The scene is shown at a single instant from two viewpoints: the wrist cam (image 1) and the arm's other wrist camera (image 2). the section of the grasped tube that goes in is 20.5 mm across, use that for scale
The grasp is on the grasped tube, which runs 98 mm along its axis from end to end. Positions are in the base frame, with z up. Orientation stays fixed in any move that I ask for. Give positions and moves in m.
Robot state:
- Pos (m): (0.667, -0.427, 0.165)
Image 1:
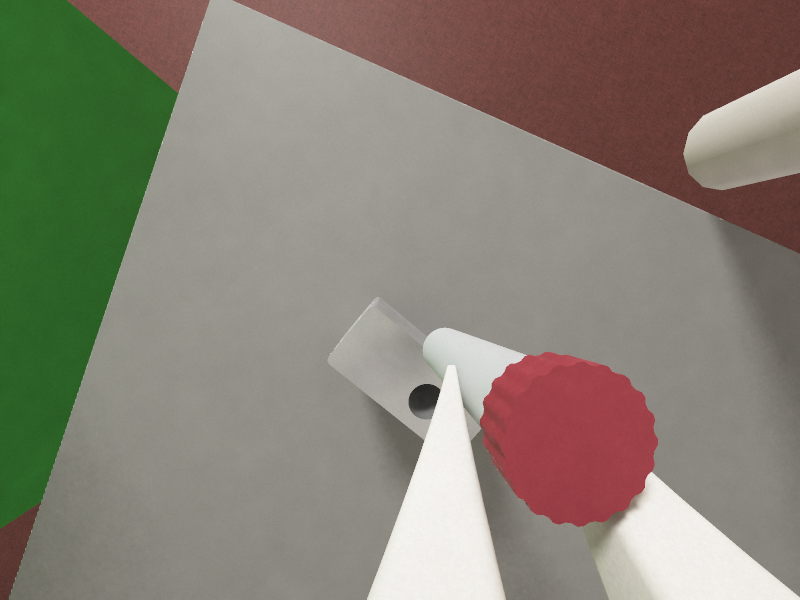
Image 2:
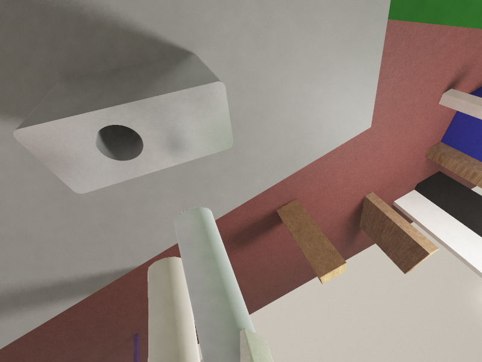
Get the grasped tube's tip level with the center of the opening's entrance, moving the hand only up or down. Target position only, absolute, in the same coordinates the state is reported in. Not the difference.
(0.667, -0.427, 0.129)
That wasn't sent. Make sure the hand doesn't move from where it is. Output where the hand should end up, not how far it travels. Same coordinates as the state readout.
(0.667, -0.427, 0.165)
